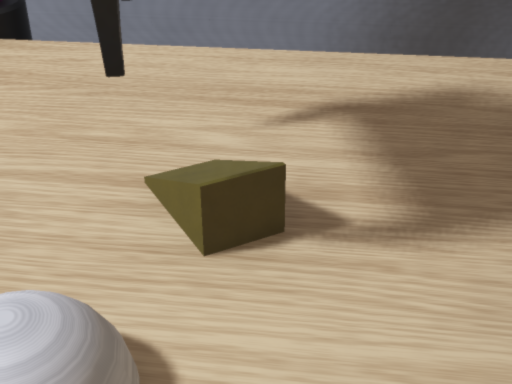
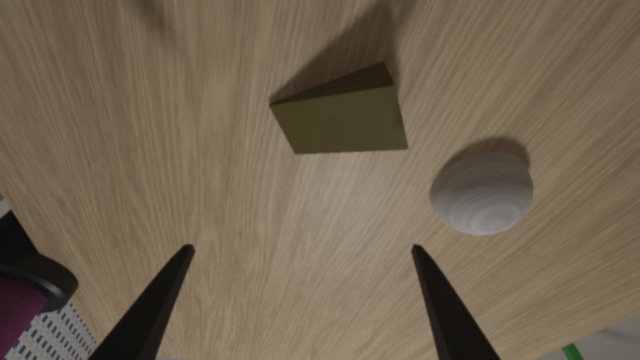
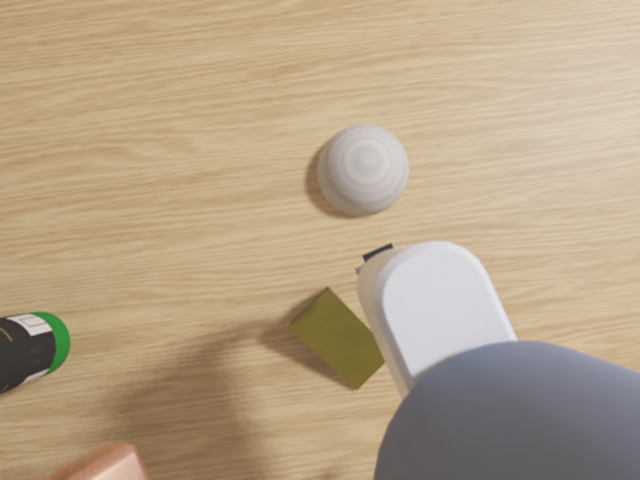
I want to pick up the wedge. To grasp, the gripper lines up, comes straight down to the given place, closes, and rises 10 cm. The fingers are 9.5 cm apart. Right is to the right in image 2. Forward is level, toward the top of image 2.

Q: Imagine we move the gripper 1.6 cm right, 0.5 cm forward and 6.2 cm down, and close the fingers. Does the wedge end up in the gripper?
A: No.

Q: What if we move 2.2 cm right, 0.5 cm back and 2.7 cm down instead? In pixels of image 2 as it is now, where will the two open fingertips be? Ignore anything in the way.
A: (256, 209) and (440, 210)
